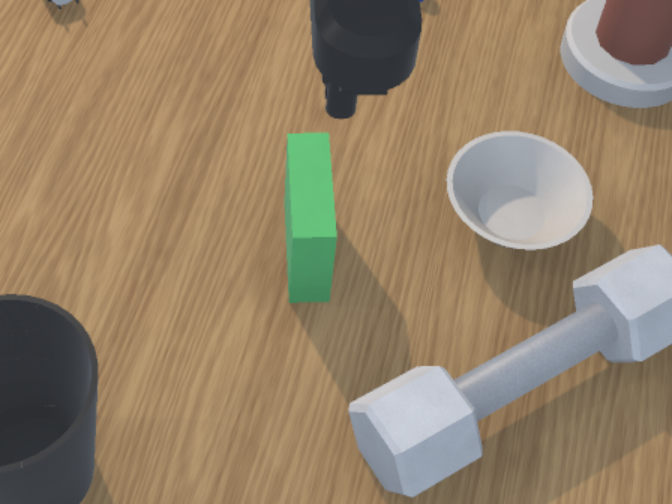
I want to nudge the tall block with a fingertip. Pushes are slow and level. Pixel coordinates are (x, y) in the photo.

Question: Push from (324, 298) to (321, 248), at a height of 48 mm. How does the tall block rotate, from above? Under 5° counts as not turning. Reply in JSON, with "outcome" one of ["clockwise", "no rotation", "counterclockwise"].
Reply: {"outcome": "no rotation"}
